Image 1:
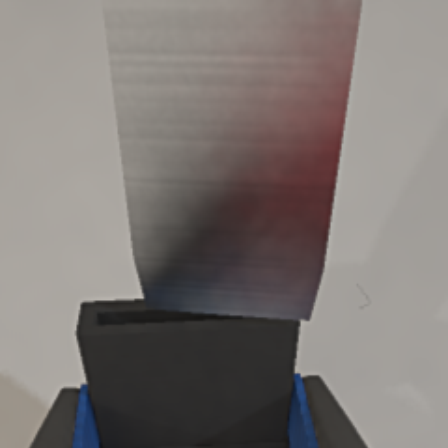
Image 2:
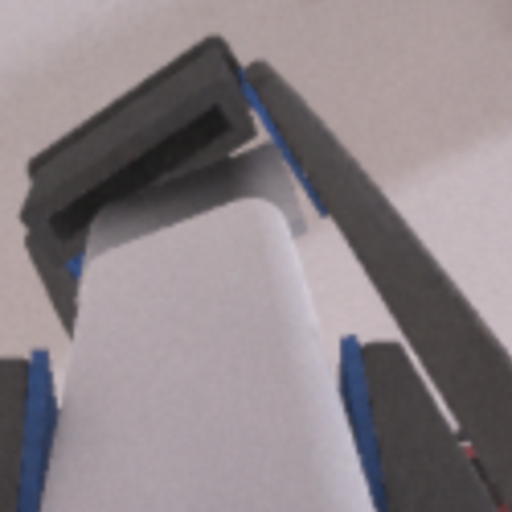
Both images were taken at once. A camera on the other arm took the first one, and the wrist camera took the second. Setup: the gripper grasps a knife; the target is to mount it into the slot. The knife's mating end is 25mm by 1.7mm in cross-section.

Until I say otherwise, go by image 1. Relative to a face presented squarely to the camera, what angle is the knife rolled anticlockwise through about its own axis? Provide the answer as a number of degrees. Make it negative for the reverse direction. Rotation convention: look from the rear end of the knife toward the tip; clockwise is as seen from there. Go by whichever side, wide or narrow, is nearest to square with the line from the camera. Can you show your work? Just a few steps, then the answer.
Across its tip, its midline runs from (148, 307) to (308, 319)
Square to the camera, that would run from (146, 313) to (308, 312)
So it's rolled about 8° clockwise
=> -8

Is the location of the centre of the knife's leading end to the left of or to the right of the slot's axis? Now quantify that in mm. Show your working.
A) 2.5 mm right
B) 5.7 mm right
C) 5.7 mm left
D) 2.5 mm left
Tip at (227, 313), slot at (187, 312)
Gap along the axis ≈ 1.8 mm
Pushed straight in, it lands at (227, 324)
Its miss has a component of 39.1 px to the right
Scale that way ≈ 6.87 px/mm
Offset = 39.1 / 6.87 = 5.7 mm
=> B

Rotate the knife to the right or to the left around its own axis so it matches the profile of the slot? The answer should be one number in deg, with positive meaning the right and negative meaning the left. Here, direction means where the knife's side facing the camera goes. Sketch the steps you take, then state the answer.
Across its tip, its midline runs from (148, 307) to (308, 319)
Matched to the slot, that would run from (146, 316) to (307, 309)
So it's rolled about 12° to the left
=> 12

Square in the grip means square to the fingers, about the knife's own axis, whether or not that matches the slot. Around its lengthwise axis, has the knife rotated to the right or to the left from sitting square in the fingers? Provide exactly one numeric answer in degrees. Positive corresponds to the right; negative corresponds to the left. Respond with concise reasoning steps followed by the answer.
Across its tip, its midline runs from (148, 307) to (308, 319)
Square in the fingers, that would run from (158, 293) to (303, 334)
So it's rolled about 19° to the right
=> 19

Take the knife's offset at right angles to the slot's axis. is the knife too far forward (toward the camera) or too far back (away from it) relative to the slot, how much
too far forward, 3.1 mm

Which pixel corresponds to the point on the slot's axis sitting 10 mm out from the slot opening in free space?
(184, 249)

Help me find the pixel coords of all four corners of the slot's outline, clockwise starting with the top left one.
(97, 310), (276, 301), (280, 315), (95, 324)

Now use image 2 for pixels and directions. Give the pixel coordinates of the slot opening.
(136, 175)

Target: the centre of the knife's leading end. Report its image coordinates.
(186, 176)

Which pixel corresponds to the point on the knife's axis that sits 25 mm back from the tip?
(189, 233)

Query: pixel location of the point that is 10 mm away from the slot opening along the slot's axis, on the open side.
(134, 196)

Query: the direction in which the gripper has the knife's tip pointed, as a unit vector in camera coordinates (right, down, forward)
[-0.05, -0.46, 0.89]

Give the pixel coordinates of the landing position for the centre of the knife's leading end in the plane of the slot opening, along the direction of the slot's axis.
(186, 173)
